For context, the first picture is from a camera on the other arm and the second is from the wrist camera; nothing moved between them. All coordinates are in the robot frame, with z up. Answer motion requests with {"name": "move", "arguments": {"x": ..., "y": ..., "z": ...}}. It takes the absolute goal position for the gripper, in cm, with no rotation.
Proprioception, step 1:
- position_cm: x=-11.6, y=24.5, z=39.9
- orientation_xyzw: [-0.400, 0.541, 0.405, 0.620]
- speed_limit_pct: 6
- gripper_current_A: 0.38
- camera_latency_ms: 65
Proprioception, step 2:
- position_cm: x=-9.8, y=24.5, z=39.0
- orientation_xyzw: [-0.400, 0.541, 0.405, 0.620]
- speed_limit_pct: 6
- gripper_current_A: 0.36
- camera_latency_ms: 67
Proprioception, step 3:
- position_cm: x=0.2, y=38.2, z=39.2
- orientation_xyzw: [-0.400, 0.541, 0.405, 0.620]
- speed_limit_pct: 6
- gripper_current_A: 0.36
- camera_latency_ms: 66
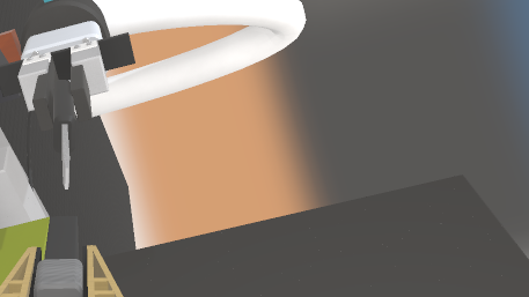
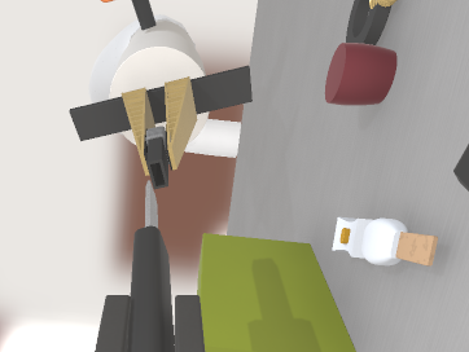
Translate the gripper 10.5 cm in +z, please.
{"name": "move", "arguments": {"x": 0.2, "y": 38.2, "z": 49.7}}

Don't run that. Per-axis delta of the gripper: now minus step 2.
x=10.0, y=13.7, z=0.2
